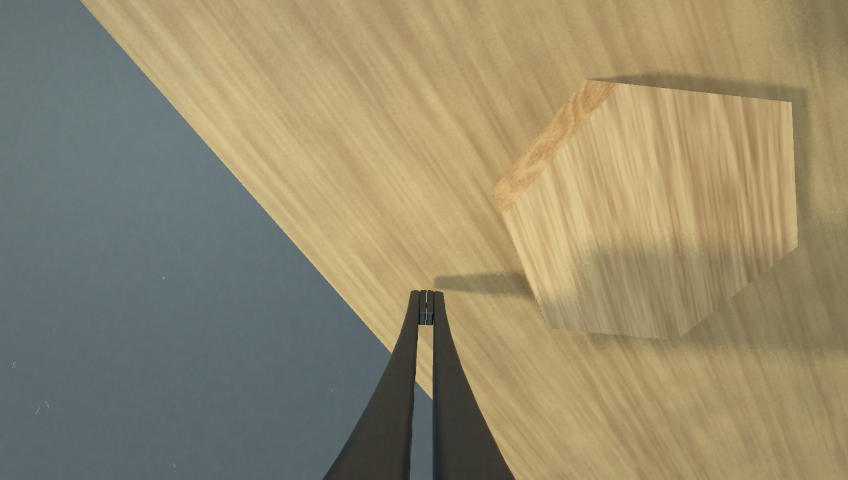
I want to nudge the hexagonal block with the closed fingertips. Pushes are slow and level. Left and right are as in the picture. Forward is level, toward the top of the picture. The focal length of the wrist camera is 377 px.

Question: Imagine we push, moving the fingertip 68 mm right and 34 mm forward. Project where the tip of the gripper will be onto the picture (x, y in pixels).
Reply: (629, 212)

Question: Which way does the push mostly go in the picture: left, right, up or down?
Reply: right

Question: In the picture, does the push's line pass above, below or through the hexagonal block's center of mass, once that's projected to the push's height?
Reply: Through it

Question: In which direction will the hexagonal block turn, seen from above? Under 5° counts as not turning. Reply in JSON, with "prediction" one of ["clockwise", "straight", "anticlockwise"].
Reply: {"prediction": "straight"}

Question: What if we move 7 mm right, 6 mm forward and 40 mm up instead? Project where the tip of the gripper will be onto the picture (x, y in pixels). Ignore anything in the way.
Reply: (450, 359)

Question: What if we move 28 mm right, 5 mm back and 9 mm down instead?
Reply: (496, 295)

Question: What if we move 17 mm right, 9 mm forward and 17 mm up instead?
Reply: (476, 300)

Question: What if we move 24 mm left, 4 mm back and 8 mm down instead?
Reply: (366, 291)

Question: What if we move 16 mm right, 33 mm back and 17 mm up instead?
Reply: (468, 397)
